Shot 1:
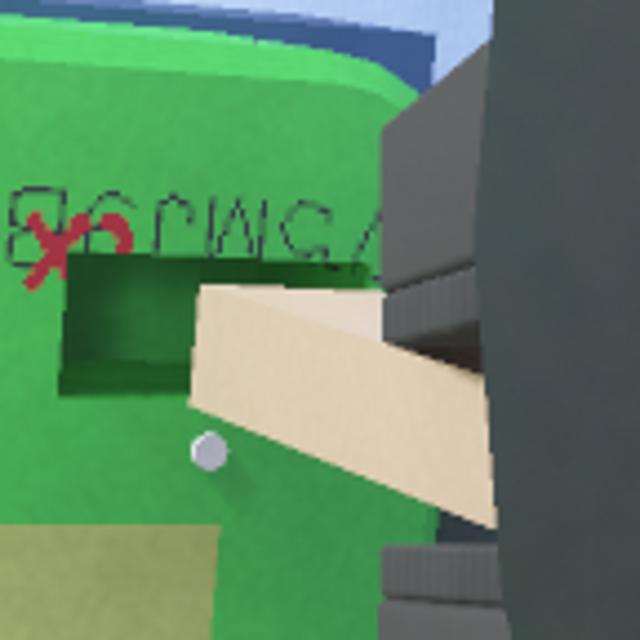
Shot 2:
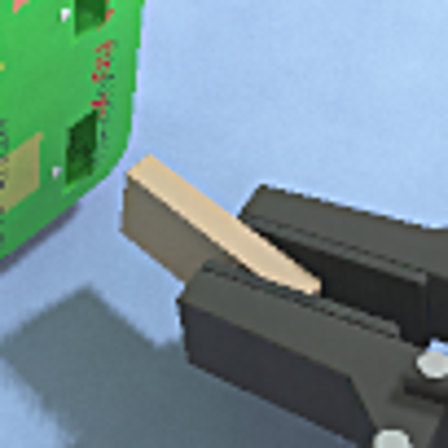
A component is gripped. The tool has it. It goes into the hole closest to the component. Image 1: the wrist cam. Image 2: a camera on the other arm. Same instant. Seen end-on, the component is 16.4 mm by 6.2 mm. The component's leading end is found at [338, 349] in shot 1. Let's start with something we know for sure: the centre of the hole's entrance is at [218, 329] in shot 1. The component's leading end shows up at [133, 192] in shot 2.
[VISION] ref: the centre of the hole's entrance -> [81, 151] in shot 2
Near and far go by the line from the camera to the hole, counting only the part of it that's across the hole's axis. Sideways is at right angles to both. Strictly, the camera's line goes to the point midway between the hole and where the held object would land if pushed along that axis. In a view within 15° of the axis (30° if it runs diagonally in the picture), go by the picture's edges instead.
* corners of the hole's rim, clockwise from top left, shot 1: [67, 250], [372, 263], [359, 403], [56, 398]
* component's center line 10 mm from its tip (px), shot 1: [428, 379]
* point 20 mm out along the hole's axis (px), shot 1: [383, 387]
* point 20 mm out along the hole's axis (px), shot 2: [164, 216]
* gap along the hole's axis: 12.3 mm
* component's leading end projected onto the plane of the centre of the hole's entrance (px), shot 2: [83, 153]
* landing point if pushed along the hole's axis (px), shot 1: [240, 316]
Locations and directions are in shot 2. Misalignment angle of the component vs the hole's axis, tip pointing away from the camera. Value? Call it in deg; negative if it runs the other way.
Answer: 0
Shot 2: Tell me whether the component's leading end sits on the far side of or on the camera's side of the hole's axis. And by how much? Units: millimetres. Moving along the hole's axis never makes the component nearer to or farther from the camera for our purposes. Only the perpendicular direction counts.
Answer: 1.5 mm to the far side
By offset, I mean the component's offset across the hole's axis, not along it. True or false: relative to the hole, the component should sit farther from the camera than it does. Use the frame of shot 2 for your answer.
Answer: False
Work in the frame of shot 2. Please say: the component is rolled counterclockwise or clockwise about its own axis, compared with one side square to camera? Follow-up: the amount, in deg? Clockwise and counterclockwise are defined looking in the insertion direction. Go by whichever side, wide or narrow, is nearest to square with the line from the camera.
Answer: 33 deg clockwise
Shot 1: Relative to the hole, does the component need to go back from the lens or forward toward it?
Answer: Forward toward the lens, 1.0 mm.
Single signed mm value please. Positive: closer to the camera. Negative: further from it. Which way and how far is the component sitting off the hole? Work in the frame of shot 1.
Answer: -1.0
